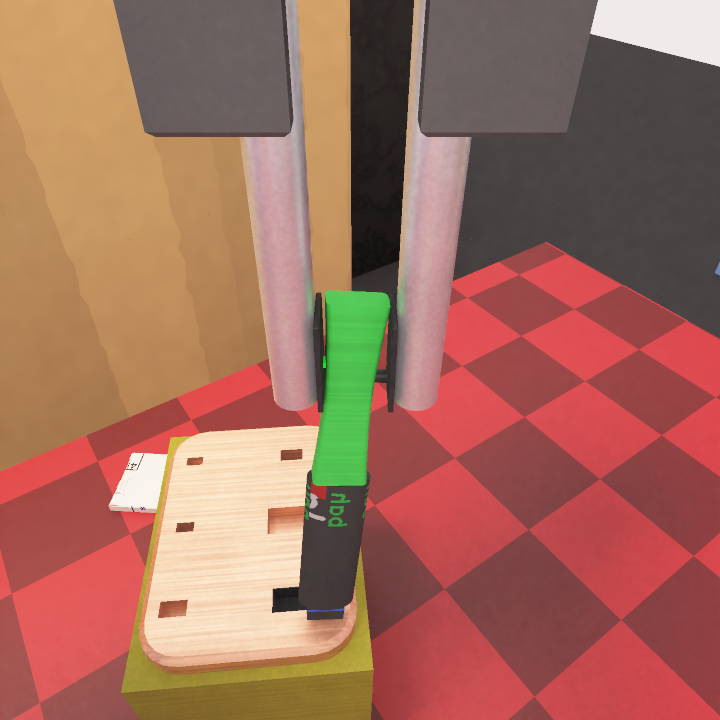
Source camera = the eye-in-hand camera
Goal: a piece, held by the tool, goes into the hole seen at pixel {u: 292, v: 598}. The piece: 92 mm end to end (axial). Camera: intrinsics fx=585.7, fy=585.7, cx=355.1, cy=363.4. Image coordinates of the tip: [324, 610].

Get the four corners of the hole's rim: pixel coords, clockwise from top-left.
[273, 589], [311, 586], [312, 608], [272, 612]
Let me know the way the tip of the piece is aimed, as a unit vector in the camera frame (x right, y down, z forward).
[-0.10, 0.86, 0.51]
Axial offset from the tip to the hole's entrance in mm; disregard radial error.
1 mm
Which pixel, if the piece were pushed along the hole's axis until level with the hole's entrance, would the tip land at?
[324, 612]
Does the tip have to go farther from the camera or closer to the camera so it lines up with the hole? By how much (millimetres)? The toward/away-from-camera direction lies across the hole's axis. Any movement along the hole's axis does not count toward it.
Farther, 5 mm
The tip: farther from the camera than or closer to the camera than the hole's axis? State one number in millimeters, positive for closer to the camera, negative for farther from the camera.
5
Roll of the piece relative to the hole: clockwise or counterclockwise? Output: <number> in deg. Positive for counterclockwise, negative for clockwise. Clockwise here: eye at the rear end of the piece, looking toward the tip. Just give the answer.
1
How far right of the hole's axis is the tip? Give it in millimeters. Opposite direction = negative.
8
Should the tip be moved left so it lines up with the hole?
Yes
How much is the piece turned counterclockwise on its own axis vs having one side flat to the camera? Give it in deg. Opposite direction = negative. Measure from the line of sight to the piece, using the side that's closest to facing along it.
9
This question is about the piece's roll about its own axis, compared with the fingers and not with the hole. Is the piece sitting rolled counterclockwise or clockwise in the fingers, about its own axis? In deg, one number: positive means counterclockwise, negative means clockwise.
7
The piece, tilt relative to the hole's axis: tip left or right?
Left
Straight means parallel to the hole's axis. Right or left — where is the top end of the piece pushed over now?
It is pushed over to the right.
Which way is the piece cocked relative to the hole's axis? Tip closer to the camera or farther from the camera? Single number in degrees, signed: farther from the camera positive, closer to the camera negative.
-10
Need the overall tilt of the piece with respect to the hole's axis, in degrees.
13 degrees
